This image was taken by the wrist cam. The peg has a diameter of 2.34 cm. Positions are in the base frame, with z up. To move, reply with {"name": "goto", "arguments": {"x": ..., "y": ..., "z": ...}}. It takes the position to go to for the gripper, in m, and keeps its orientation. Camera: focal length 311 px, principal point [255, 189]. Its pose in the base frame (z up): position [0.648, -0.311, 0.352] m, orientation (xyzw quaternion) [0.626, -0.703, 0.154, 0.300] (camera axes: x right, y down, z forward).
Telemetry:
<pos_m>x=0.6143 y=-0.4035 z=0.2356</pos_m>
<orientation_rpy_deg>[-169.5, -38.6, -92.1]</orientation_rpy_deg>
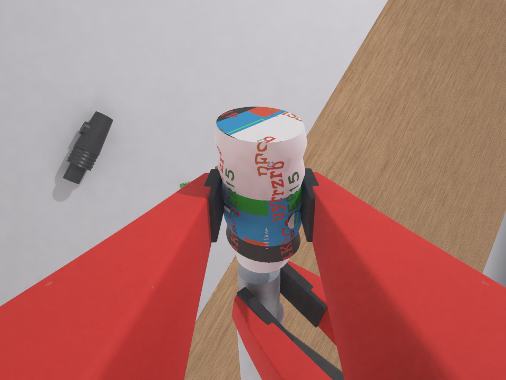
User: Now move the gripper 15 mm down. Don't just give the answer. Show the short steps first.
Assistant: Now at x=0.6143 y=-0.4035 z=0.2356
Move by x=0.0000 y=0.0000 z=-0.0150
x: 0.6143 + 0.0000 = 0.6143
y: -0.4035 + 0.0000 = -0.4035
z: 0.2356 - 0.0150 = 0.2206
Answer: {"name": "goto", "arguments": {"x": 0.6143, "y": -0.4035, "z": 0.2206}}

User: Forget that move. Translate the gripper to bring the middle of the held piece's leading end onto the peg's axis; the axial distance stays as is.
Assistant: {"name": "goto", "arguments": {"x": 0.6147, "y": -0.4025, "z": 0.2330}}

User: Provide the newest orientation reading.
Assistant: [-169.5, -38.6, -92.1]
